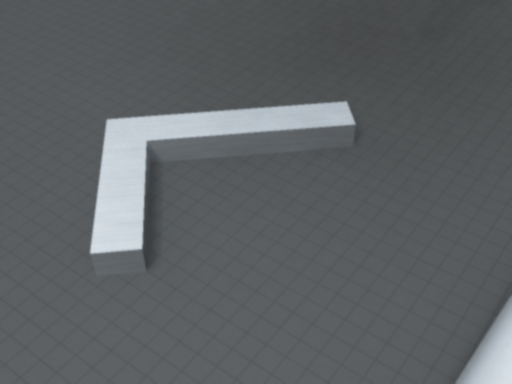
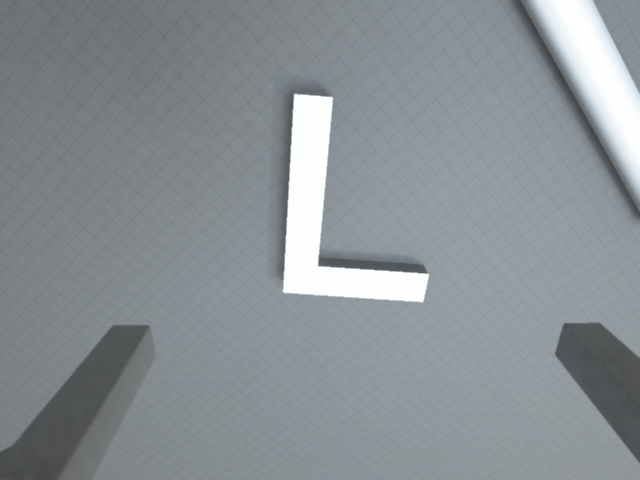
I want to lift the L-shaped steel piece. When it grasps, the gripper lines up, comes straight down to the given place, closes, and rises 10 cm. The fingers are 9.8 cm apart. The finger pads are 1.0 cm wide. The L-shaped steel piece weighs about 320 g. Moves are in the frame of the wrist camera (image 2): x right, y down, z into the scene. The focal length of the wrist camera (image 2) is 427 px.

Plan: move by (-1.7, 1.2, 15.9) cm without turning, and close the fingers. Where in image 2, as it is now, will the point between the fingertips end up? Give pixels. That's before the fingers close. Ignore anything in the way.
(306, 298)

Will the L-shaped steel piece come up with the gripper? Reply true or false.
false
